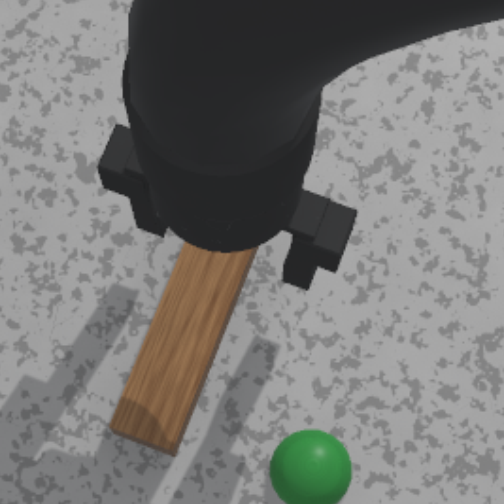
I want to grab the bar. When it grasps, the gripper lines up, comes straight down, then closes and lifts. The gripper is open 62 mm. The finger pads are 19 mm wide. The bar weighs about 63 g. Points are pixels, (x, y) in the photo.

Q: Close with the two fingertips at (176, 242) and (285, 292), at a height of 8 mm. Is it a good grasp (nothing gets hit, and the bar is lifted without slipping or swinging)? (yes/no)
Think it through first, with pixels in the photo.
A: Way in: clear.
The fingers overlap it by 16 mm from their tips.
Width at the pads: 32 mm
Once gripped, the pads press on it head-on.
Weight: about 63 g
Center of mass: (191, 320), 35 mm horizontally from the middle of where it's gripped
The pads can hold that.
Answer: yes
